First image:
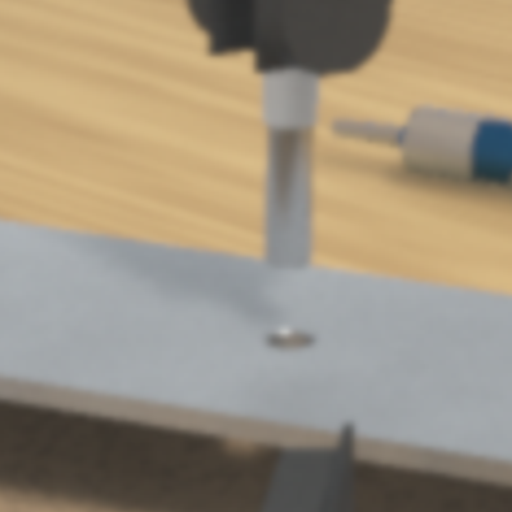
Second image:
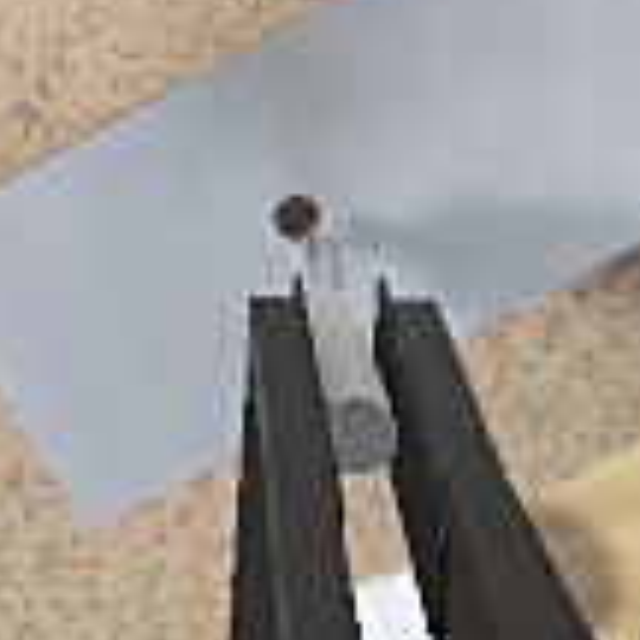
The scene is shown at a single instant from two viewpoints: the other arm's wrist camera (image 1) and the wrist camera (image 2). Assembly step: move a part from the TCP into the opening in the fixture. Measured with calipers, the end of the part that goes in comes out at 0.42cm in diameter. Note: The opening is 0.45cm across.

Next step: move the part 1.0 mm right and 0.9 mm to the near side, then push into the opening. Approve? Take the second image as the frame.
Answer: Not yet. That move goes the wrong way. Move the part 1.0 mm left and 0.9 mm to the near side. Then slide it straight in.
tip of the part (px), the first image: [288, 262]
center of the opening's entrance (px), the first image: [289, 338]
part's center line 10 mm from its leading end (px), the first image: [289, 155]
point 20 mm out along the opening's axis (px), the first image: [292, 124]
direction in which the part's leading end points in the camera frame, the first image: [-0.05, 0.97, 0.25]
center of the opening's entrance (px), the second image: [297, 219]
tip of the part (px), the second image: [315, 253]
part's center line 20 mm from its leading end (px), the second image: [336, 348]
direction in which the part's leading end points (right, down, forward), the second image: [-0.01, -0.26, 0.97]
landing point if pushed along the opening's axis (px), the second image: [310, 225]
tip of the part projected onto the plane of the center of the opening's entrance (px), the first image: [287, 333]
